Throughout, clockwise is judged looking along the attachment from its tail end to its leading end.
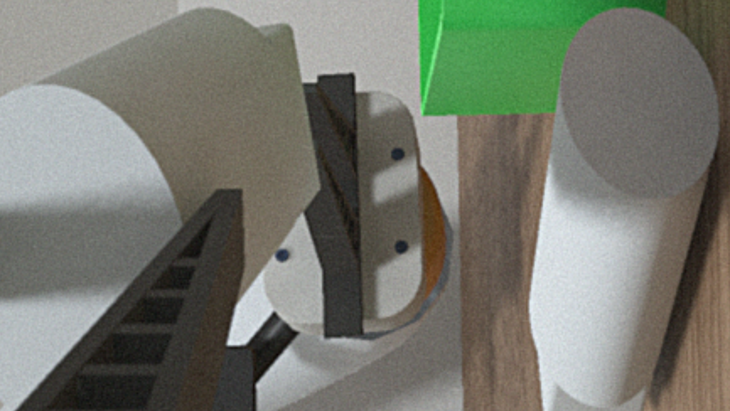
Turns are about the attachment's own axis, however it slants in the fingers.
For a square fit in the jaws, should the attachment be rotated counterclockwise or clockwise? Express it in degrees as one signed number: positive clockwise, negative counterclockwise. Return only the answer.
9
